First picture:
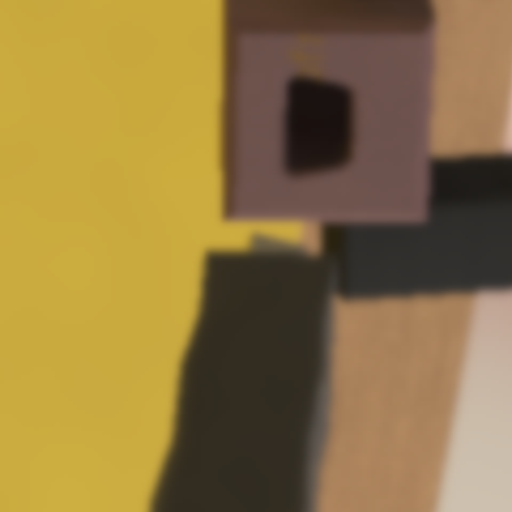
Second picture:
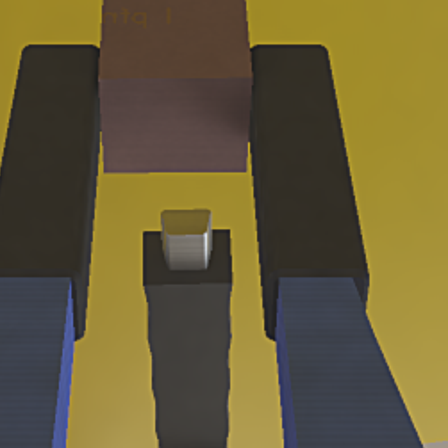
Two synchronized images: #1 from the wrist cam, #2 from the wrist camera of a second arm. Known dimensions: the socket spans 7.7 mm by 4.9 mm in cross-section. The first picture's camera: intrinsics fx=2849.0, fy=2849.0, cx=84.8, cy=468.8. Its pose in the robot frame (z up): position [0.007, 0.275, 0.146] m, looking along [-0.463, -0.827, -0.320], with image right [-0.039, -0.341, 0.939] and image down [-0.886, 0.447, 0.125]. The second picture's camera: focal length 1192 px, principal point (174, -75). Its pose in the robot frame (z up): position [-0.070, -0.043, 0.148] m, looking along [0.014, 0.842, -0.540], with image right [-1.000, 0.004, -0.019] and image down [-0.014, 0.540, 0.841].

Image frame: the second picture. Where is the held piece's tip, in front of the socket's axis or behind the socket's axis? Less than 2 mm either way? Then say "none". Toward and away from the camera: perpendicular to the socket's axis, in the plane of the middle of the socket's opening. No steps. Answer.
behind
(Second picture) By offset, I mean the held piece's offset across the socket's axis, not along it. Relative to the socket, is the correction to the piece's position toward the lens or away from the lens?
Toward the lens
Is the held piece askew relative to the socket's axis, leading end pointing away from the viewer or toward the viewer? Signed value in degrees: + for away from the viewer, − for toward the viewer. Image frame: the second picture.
-6
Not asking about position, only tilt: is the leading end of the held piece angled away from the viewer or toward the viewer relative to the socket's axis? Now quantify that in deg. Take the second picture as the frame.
6° toward
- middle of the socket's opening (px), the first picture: (318, 125)
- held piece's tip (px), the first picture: (278, 279)
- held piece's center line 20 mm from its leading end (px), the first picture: (255, 421)
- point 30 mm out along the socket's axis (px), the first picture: (338, 294)
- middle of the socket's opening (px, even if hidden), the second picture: (173, 121)
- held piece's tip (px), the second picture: (186, 222)
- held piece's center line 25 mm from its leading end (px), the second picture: (189, 313)
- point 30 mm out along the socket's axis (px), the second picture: (173, 273)
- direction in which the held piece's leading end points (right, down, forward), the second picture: [-0.02, -0.71, -0.70]
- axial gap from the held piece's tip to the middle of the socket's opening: 0.0239 m
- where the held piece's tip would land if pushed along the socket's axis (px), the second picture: (187, 98)
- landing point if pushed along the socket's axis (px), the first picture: (268, 147)
